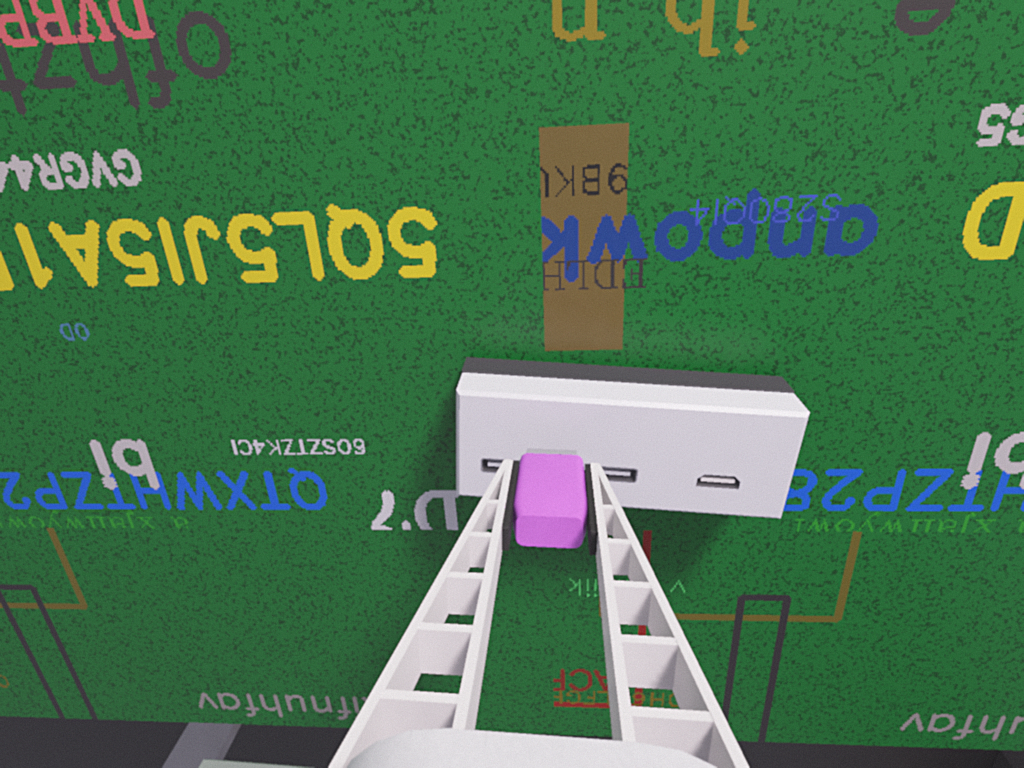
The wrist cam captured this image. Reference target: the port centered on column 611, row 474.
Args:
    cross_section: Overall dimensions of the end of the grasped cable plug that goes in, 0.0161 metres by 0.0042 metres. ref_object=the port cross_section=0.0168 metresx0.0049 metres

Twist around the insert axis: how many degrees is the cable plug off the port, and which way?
2°, counterclockwise
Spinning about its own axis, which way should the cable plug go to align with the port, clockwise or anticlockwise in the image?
It should go clockwise.
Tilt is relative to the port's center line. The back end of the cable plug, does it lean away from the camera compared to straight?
No
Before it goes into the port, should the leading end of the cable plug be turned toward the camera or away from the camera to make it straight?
toward
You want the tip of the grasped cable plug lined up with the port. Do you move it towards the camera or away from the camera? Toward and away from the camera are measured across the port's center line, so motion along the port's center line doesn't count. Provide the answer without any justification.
Away
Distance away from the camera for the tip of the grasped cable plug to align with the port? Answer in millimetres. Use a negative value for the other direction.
14.4
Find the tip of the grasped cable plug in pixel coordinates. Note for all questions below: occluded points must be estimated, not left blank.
(551, 454)
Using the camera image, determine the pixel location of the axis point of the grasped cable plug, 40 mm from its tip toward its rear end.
(549, 519)
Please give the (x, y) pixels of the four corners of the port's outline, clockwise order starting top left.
(587, 466), (637, 469), (635, 481), (586, 478)
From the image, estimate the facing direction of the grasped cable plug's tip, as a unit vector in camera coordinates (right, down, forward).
[0.08, -0.32, 0.94]
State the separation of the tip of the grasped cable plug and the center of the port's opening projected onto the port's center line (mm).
9.0 mm
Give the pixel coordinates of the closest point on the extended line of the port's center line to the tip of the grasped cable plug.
(613, 488)
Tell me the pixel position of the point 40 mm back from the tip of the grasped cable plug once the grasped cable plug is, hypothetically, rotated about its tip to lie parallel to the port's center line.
(550, 532)
